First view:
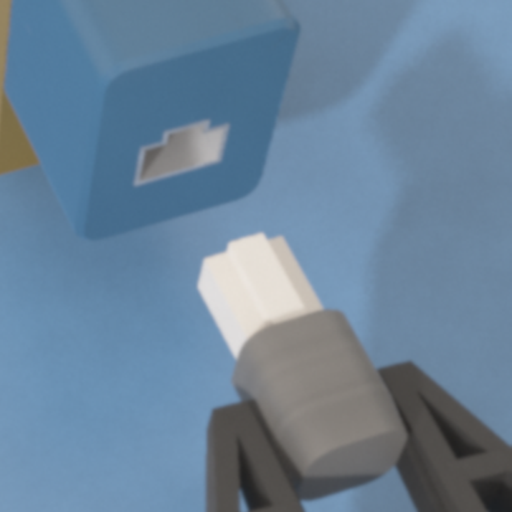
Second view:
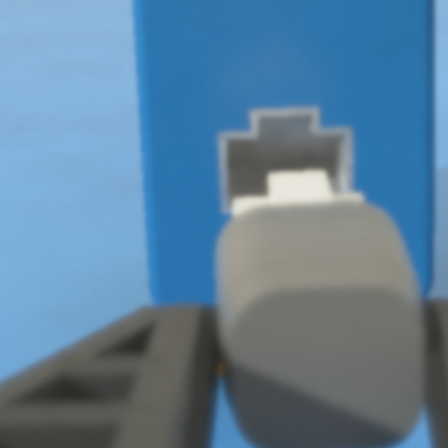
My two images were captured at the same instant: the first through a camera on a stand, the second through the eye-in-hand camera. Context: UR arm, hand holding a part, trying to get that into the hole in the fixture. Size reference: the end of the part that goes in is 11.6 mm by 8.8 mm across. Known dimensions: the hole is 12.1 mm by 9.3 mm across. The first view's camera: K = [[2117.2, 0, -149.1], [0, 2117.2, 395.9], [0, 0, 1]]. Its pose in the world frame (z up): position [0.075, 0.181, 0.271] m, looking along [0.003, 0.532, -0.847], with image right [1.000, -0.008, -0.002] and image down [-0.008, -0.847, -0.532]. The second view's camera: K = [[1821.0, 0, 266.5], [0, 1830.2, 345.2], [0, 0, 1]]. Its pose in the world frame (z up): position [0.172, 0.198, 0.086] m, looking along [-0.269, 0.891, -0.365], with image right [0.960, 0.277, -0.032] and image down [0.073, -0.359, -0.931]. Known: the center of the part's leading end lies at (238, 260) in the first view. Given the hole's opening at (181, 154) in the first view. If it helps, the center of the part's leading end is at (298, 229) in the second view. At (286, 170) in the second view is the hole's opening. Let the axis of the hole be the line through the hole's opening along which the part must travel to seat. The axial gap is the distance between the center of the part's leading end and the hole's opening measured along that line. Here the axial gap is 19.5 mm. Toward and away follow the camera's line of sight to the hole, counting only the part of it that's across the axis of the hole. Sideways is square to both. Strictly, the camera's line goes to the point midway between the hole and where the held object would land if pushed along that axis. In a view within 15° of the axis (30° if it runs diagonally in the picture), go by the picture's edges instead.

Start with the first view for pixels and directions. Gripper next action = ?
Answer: It's lined up and straight, so slide it straight in.

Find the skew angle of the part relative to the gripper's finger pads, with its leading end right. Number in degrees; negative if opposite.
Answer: -4
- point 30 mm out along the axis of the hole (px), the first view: (271, 320)
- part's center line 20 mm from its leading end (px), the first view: (302, 376)
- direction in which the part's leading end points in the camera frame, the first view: [-0.33, -0.80, 0.50]
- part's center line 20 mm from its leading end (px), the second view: (313, 304)
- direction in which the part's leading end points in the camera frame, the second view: [-0.05, -0.36, 0.93]
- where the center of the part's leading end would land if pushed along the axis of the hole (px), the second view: (286, 171)
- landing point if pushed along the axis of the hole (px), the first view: (181, 154)
